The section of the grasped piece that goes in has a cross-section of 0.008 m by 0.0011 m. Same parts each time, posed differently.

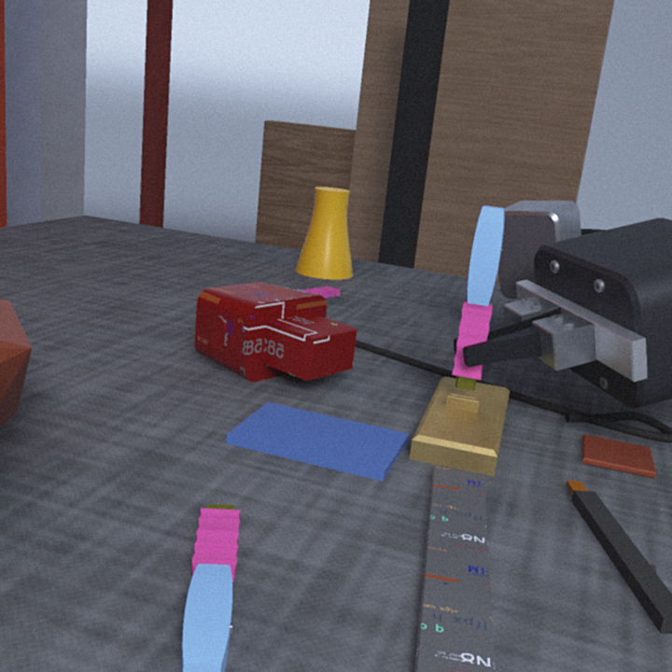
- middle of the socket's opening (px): (463, 396)

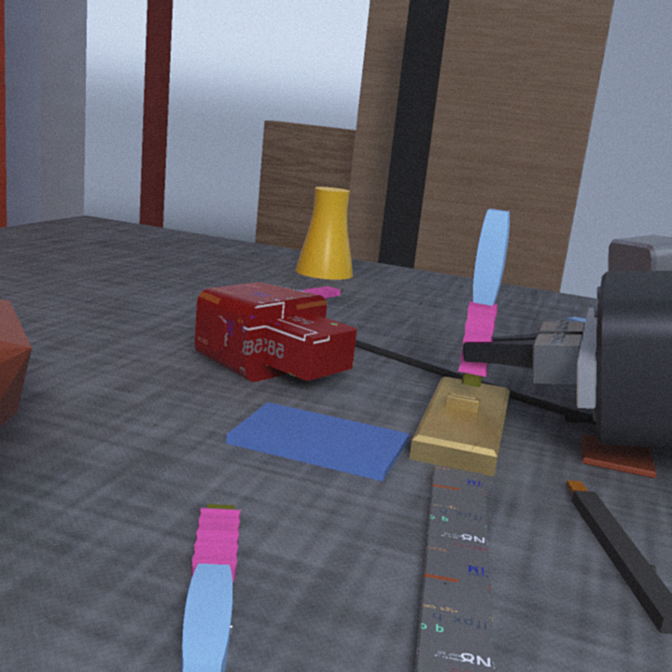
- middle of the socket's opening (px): (463, 396)

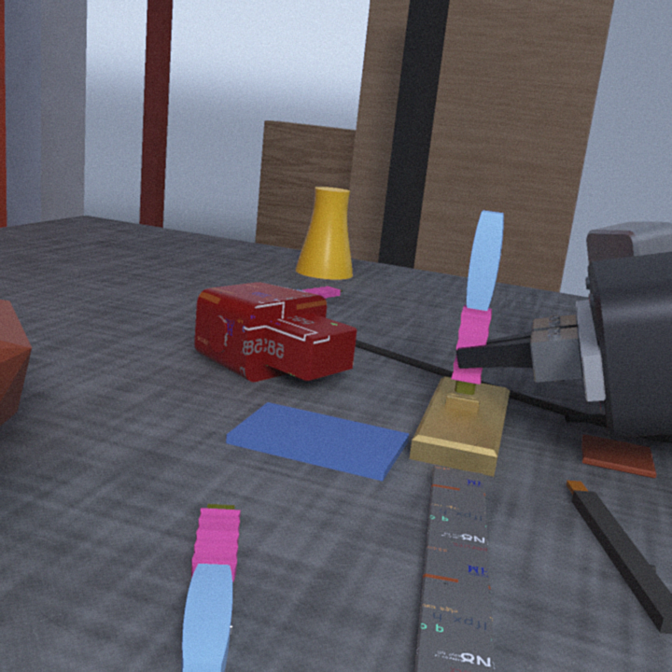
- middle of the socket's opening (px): (463, 396)

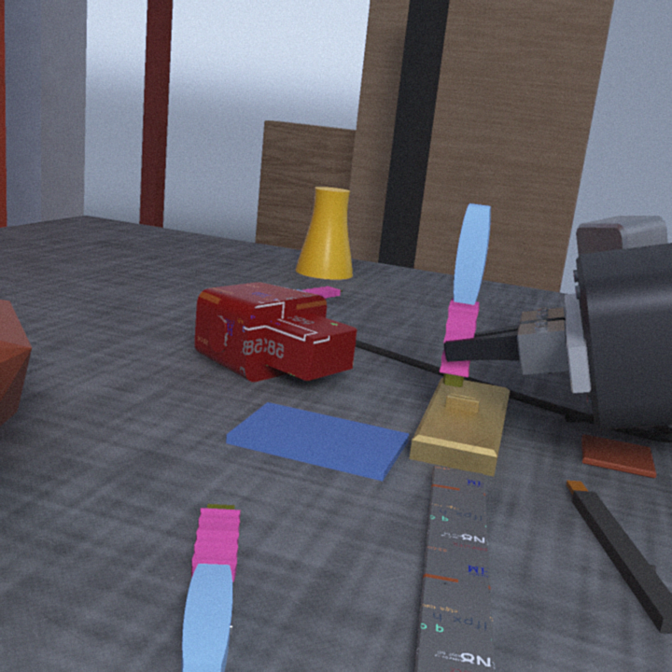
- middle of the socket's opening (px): (463, 396)

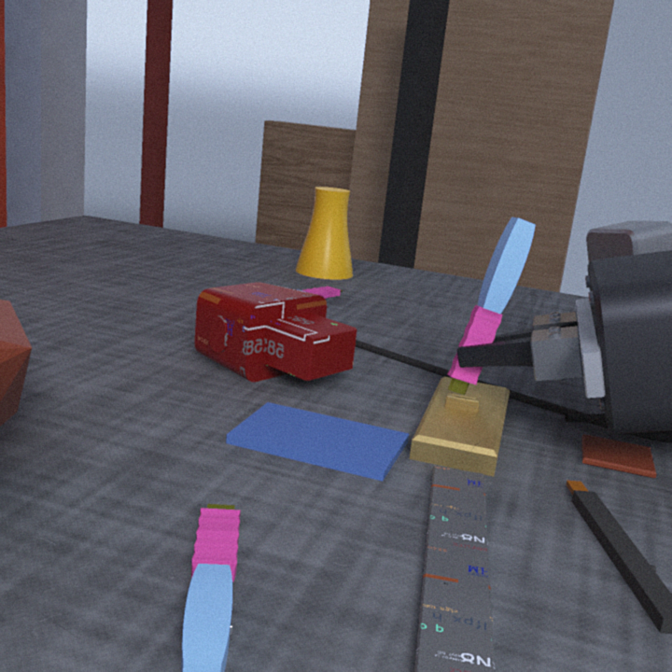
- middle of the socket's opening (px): (463, 396)

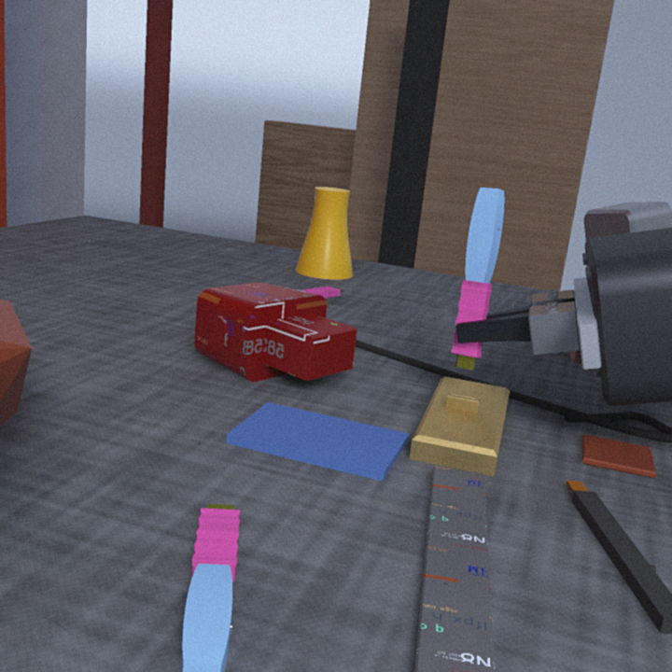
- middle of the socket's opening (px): (463, 396)

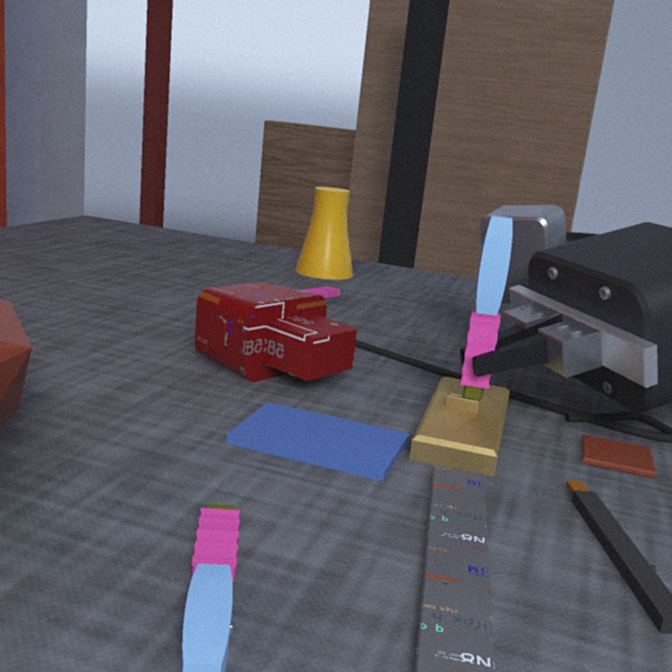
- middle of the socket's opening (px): (463, 396)

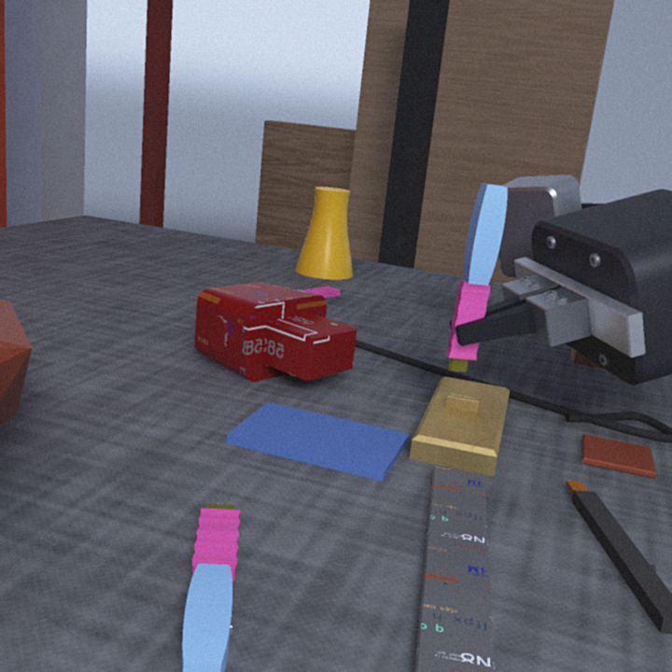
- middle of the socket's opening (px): (463, 396)
